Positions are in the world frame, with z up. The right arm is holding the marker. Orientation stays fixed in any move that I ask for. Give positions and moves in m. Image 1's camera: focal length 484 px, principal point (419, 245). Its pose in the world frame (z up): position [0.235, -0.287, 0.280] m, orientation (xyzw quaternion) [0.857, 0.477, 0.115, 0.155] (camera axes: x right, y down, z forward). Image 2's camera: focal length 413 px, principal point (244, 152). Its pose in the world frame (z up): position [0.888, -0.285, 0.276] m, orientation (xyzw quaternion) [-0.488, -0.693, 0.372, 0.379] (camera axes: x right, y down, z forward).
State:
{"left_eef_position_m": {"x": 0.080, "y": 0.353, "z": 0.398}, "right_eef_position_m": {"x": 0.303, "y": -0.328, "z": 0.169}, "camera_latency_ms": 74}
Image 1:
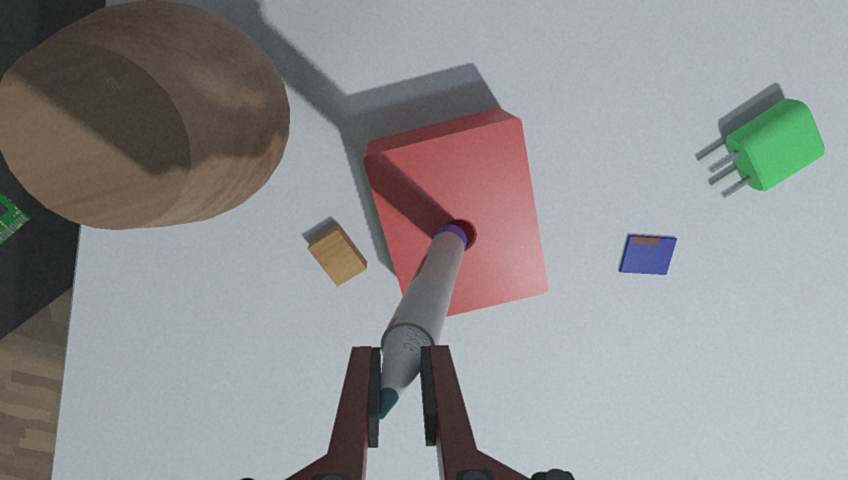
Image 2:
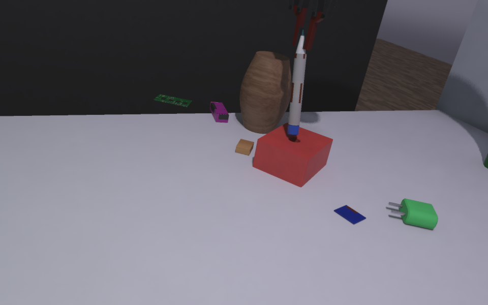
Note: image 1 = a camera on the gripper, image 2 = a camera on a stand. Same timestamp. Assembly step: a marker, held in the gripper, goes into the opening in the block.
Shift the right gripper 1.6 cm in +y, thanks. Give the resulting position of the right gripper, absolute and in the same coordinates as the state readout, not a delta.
{"x": 0.303, "y": -0.312, "z": 0.169}
